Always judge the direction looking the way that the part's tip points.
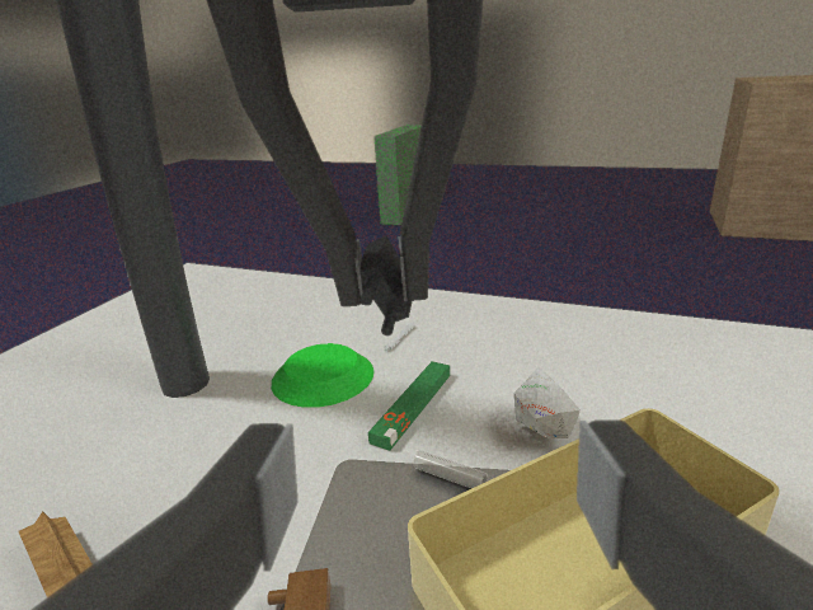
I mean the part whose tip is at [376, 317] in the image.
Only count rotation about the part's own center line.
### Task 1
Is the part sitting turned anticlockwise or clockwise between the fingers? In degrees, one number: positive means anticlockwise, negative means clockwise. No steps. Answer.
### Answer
-24

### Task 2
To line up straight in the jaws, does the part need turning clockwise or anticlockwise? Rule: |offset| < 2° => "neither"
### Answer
Anticlockwise
